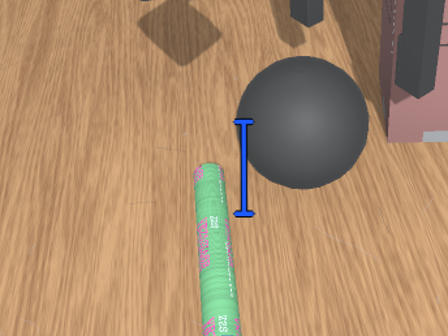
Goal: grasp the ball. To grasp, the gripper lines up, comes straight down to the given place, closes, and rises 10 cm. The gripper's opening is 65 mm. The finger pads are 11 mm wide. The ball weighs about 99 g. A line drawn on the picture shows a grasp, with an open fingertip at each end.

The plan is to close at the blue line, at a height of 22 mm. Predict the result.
A finger hits the ball on the way in.
